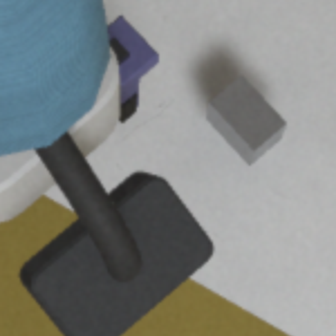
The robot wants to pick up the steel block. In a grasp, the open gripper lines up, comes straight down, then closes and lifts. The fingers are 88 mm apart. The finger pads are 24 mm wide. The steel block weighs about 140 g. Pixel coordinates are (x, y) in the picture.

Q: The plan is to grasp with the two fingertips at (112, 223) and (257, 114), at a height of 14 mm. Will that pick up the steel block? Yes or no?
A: No
